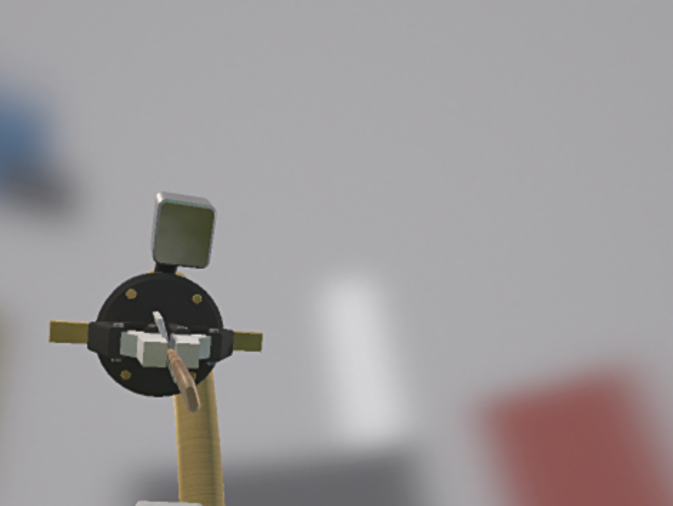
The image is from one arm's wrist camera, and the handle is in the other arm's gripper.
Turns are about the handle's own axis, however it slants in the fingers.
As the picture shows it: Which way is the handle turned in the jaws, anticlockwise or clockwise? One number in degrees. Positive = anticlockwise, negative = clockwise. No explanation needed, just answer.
+19

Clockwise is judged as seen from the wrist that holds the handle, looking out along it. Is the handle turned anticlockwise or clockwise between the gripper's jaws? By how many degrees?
clockwise, 19 degrees
